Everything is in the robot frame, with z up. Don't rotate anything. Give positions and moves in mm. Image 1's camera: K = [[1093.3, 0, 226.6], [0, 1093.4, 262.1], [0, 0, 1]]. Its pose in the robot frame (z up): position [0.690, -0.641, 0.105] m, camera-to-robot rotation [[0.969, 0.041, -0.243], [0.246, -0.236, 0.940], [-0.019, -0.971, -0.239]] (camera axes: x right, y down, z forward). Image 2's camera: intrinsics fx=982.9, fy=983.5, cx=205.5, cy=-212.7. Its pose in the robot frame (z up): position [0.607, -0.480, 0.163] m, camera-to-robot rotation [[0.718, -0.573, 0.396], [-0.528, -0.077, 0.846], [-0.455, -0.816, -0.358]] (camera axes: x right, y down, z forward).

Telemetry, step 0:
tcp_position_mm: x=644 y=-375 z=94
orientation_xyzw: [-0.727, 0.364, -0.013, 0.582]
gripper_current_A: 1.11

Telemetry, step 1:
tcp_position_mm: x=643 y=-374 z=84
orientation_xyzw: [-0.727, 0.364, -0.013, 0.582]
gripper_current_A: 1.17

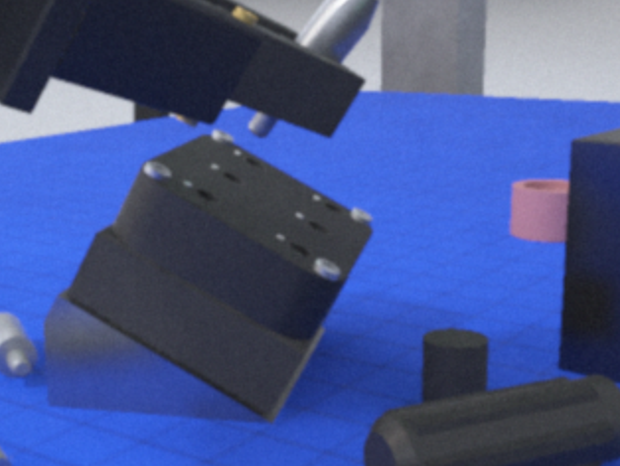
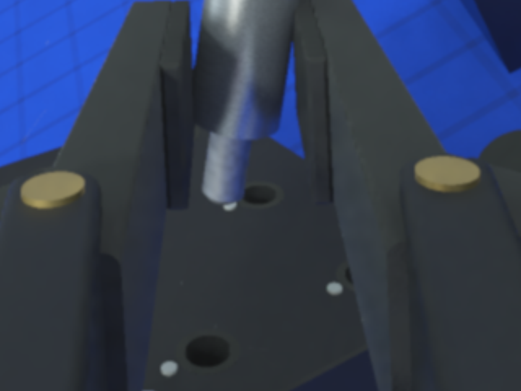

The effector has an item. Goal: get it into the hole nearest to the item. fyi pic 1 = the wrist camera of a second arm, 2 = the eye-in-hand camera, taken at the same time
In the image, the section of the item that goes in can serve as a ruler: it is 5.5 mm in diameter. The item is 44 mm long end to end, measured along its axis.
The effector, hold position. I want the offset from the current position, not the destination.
x=0 y=0 z=0

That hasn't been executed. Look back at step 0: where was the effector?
x=644 y=-375 z=94

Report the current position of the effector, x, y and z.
x=643 y=-374 z=84
